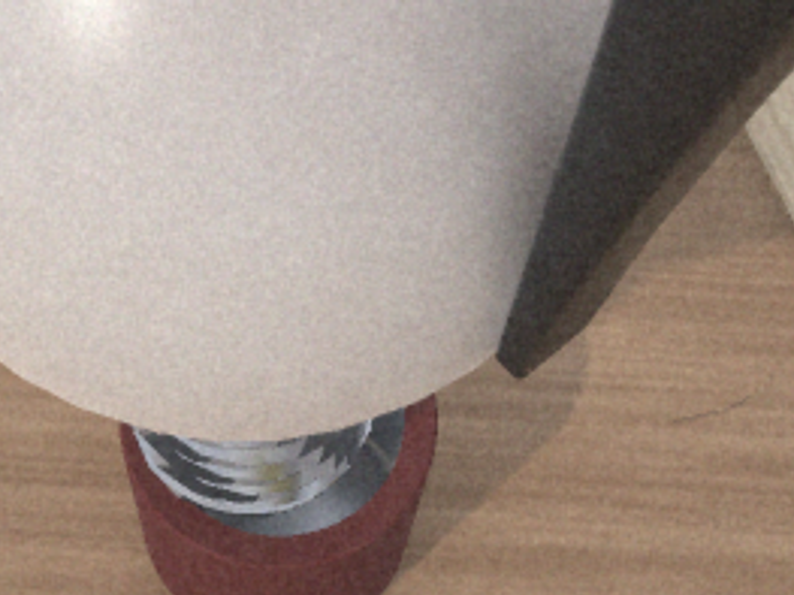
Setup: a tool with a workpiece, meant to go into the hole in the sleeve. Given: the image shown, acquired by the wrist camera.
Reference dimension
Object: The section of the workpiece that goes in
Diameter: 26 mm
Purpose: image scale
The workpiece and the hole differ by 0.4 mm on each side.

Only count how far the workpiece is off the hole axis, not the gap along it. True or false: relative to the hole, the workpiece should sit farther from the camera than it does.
False
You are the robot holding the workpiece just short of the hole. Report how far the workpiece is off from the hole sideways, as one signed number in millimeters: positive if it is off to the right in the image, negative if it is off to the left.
-3.1 mm
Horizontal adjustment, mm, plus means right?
3.1 mm
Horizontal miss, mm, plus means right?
-3.1 mm
